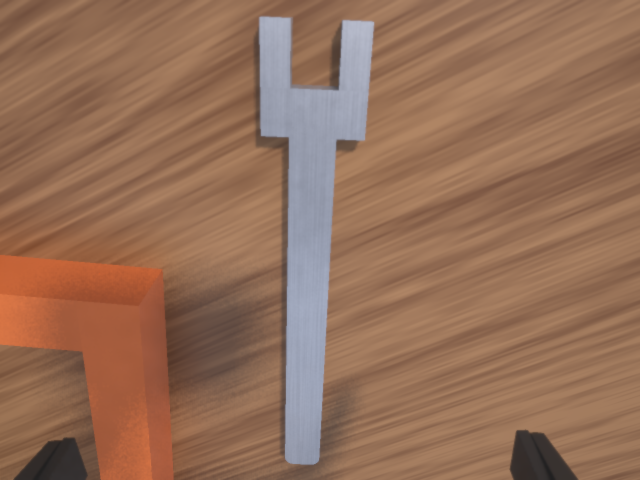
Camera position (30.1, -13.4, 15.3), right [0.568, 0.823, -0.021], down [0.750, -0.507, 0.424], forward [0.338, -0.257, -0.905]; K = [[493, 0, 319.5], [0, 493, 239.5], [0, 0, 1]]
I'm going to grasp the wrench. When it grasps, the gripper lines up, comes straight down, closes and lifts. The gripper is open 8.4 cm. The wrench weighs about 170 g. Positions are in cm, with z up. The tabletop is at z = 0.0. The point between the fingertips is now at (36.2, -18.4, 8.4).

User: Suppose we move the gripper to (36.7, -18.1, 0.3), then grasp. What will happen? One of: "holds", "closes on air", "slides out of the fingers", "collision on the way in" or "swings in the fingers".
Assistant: holds

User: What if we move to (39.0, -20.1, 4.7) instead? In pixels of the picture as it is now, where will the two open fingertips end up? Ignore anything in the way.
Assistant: (169, 432) and (459, 428)

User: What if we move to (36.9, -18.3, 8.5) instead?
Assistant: (111, 476) and (537, 471)

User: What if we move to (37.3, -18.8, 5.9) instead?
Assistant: (151, 407) and (486, 401)
